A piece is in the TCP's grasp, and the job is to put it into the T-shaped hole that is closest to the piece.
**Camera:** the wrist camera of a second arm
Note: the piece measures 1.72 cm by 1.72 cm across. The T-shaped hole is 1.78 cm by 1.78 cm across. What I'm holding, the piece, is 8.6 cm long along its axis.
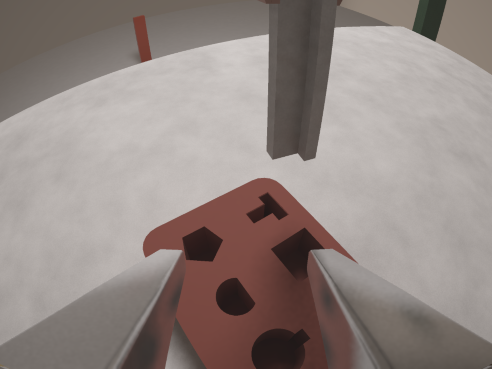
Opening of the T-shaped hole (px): (264, 210)
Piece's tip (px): (287, 150)
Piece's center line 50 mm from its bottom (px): (296, 33)
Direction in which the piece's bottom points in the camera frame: [0.02, 0.70, 0.71]
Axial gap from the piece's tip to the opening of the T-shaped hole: 38.7 mm
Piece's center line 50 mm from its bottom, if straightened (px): (302, 35)
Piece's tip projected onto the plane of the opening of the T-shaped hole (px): (279, 206)

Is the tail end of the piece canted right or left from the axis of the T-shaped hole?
Left

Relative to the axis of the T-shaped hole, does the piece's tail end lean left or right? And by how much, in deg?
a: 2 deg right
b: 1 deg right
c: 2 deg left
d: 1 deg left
c

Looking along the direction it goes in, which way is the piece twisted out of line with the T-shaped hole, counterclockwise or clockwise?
It's twisted 13° clockwise out of line.

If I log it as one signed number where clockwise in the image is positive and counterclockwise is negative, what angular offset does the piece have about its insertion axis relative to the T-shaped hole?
13°

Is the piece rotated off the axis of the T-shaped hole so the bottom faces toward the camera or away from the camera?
Toward

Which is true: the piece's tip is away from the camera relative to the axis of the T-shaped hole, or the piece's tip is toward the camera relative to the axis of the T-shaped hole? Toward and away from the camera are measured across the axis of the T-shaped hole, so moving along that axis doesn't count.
Away

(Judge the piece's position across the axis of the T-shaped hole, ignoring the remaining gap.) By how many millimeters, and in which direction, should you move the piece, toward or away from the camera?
4.2 mm toward the camera
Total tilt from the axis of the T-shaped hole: 3 deg
